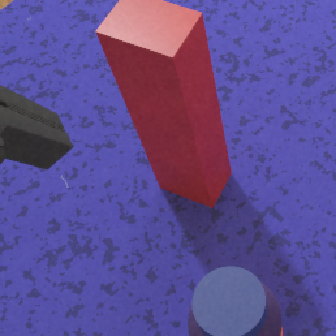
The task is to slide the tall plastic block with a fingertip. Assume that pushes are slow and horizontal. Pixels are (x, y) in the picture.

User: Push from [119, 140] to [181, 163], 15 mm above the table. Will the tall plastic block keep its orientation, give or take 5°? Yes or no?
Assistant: Yes
